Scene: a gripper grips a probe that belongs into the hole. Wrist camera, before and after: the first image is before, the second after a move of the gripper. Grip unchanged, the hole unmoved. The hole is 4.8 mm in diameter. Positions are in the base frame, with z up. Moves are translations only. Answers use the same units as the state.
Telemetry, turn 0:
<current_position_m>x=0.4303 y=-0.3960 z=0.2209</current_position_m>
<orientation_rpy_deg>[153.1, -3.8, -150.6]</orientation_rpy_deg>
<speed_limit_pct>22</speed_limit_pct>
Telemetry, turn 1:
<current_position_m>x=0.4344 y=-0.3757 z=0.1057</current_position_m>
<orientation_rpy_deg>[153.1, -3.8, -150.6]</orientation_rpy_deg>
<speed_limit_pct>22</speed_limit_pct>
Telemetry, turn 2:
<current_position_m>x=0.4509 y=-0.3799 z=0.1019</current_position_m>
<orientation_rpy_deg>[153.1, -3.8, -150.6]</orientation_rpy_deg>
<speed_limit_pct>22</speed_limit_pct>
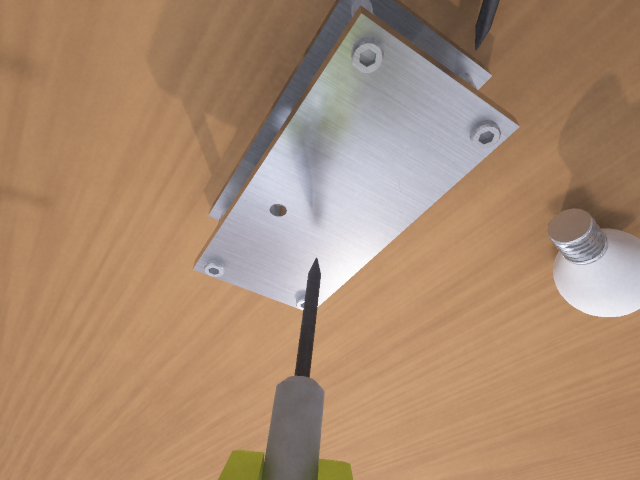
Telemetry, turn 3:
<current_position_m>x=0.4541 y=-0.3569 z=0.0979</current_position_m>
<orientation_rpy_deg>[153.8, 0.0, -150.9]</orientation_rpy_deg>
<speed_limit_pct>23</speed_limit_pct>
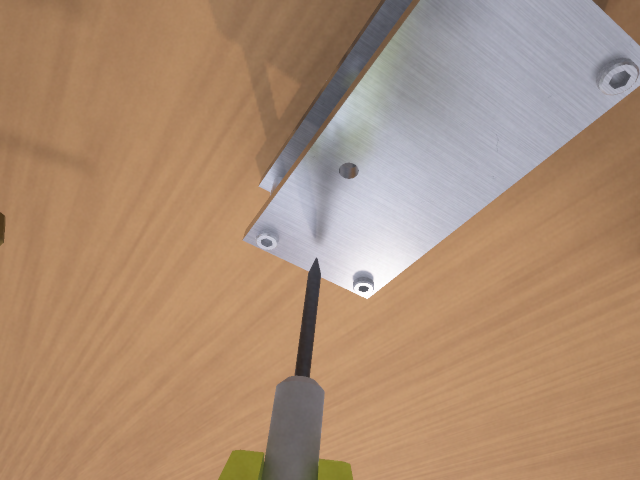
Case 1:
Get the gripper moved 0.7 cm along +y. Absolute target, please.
x=0.4541 y=-0.3499 z=0.0979
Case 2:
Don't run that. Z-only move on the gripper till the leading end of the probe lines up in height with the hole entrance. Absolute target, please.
x=0.4541 y=-0.3569 z=0.0950
